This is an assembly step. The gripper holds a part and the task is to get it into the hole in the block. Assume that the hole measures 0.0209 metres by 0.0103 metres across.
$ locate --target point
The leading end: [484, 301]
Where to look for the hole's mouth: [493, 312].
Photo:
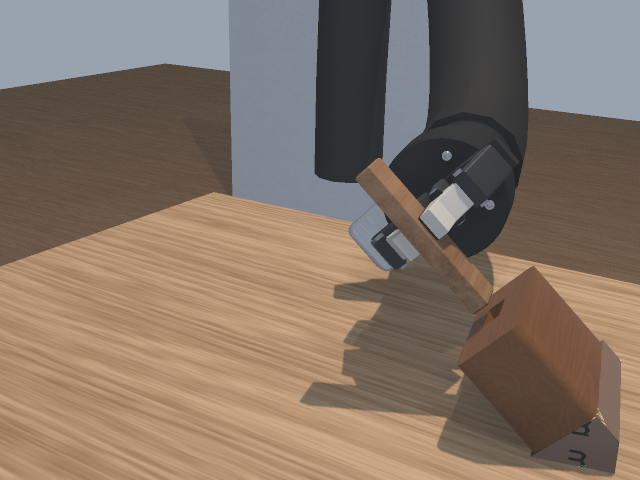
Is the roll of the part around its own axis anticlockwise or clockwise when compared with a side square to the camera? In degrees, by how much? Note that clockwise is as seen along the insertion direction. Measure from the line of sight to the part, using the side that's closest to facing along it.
clockwise, 21°
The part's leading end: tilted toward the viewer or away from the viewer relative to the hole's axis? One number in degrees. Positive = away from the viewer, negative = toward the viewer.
0
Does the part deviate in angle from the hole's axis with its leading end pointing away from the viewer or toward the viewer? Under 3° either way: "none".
none
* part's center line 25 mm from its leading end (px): [449, 261]
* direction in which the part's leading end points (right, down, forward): [0.66, 0.75, 0.02]
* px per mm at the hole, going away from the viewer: 0.5
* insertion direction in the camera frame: [0.66, 0.75, 0.02]
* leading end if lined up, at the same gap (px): [484, 302]
